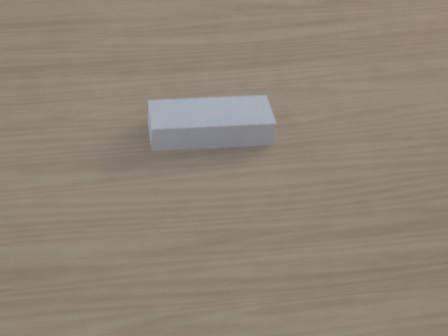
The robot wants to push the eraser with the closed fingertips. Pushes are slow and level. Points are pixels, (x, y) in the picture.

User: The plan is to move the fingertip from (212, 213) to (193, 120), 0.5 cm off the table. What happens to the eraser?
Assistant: It slides, and turns clockwise by about 35° (seen from above).
